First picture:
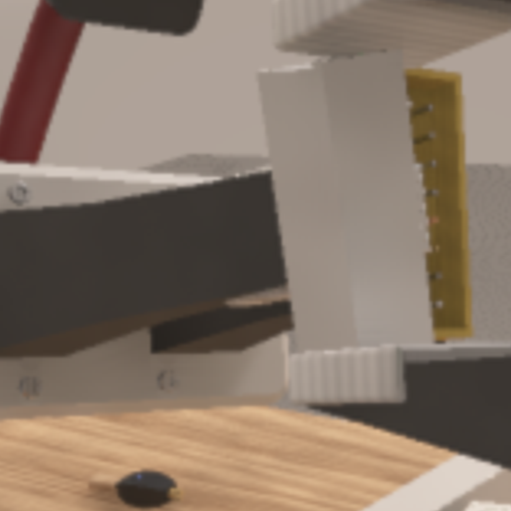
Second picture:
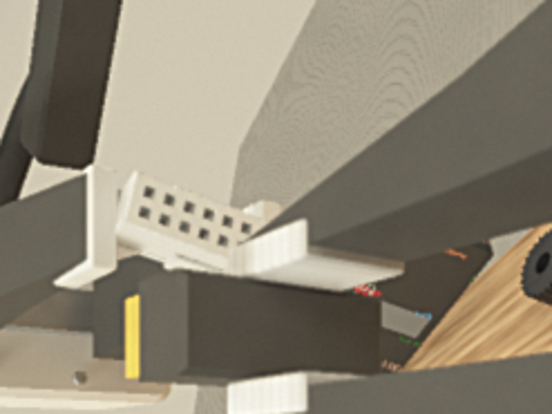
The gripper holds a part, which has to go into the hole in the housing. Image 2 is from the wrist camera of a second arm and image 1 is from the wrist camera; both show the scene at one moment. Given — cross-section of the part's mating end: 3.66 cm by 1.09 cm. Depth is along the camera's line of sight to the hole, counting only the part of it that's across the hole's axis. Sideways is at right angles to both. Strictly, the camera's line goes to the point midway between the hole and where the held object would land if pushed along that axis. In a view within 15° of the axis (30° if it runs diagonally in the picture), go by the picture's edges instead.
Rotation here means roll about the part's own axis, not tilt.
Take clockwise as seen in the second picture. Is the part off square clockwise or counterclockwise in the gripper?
Clockwise
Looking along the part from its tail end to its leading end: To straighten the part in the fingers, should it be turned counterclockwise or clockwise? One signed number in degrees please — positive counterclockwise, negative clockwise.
-13
